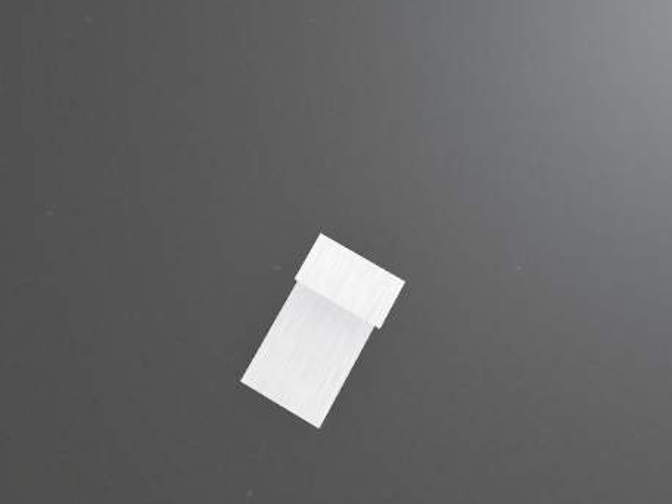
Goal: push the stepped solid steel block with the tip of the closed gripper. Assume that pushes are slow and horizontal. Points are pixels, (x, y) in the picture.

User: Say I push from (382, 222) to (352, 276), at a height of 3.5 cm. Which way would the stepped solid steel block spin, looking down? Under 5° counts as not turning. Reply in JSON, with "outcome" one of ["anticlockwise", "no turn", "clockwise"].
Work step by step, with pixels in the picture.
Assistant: In the picture, it goes mostly down.
The center of mass is at (332, 309).
The push's line passes through the center of mass.
Pushing down, through the center of mass, slides it with almost no turn.
Answer: {"outcome": "no turn"}
